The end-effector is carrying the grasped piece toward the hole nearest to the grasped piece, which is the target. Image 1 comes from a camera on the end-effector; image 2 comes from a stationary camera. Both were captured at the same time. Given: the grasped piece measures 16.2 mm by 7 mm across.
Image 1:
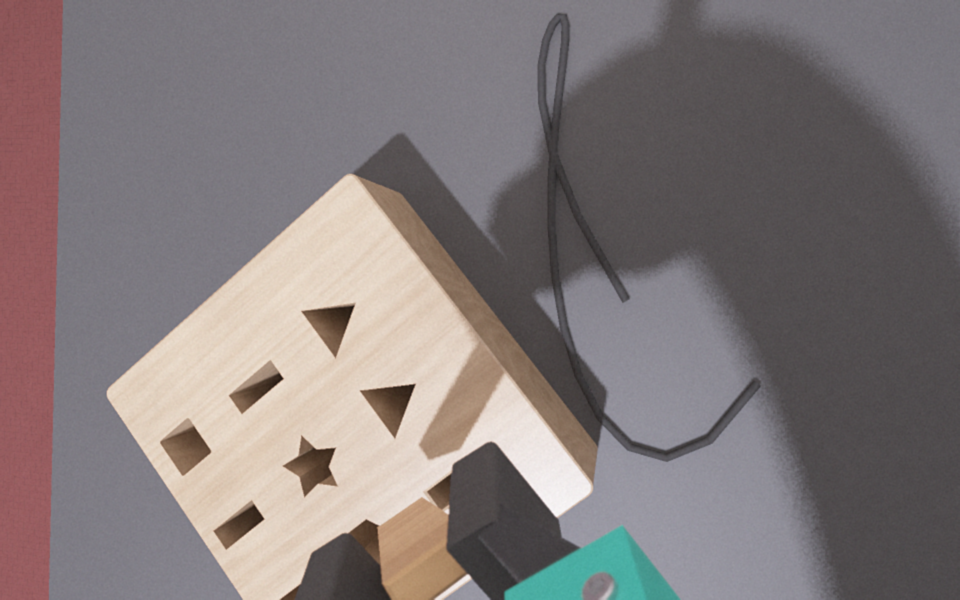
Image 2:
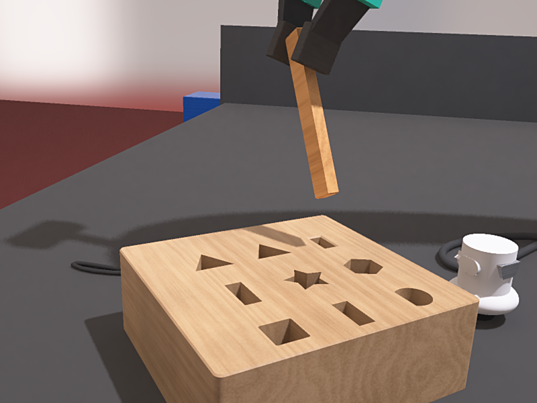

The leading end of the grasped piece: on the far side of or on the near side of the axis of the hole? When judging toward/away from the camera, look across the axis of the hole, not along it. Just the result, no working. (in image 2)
Near side
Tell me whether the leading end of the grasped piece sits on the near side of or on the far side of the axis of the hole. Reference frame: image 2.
Near side
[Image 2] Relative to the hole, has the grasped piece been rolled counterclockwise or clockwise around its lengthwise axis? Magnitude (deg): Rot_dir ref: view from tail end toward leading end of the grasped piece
5 degrees clockwise
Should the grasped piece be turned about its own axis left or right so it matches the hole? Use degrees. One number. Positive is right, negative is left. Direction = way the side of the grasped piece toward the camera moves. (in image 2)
5
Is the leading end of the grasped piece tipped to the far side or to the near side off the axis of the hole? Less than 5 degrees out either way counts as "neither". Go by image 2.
Near side
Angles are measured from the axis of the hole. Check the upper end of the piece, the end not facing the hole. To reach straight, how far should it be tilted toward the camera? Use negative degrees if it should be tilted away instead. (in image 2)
22°
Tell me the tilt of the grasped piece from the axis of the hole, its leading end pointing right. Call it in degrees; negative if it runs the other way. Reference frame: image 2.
15
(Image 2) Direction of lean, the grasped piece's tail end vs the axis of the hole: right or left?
Left
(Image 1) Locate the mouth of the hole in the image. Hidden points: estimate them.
(451, 488)
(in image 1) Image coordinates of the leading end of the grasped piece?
(405, 521)
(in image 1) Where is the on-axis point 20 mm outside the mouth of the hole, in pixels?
(436, 507)
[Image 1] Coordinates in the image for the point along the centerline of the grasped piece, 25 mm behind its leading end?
(410, 528)
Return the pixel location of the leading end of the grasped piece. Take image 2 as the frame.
(327, 196)
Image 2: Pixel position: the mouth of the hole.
(322, 241)
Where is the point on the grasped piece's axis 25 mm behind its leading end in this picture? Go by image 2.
(319, 154)
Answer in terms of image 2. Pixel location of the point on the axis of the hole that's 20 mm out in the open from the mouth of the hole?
(324, 210)
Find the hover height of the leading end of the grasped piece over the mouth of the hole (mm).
31
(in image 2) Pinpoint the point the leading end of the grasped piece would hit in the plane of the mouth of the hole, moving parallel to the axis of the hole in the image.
(323, 245)
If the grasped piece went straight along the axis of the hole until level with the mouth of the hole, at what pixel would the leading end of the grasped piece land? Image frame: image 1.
(433, 489)
